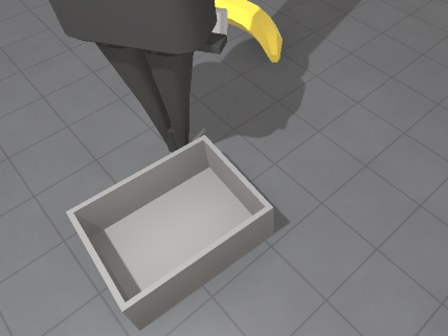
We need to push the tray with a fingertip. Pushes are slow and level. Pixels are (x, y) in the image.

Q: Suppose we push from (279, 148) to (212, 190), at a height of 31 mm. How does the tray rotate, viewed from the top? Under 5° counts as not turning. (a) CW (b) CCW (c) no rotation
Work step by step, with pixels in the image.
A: In the image, it goes mostly left.
The center of mass is at (176, 227). Projected to the push's height, it's at (172, 215).
The push's line passes through the center of mass.
Pushing left, through the center of mass, slides it with almost no turn.
Answer: c
